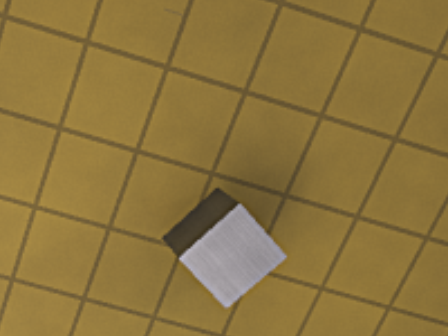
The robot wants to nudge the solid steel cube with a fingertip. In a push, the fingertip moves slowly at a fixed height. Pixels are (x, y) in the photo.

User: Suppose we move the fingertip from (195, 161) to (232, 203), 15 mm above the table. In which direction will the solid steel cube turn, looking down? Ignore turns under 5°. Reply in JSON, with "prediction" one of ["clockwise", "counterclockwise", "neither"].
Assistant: {"prediction": "clockwise"}
